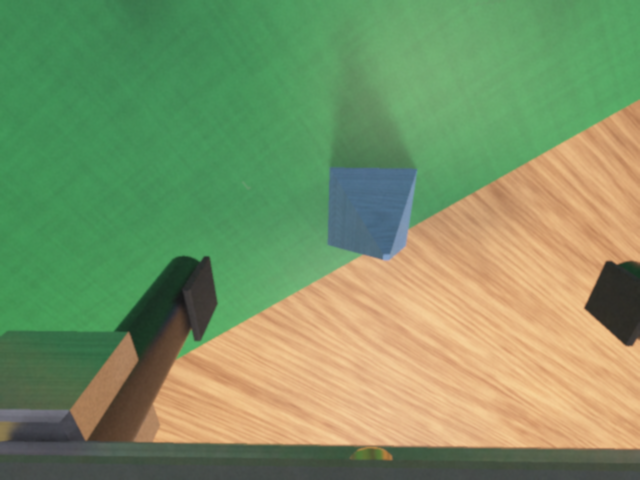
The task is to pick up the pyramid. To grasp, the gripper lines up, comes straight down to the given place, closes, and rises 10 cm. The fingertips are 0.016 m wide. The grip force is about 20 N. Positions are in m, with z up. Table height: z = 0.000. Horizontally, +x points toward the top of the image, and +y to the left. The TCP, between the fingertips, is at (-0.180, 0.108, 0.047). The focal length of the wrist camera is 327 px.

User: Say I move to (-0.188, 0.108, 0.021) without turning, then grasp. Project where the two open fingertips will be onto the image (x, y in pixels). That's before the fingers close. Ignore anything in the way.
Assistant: (239, 260) and (531, 263)

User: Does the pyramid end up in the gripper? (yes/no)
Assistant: yes
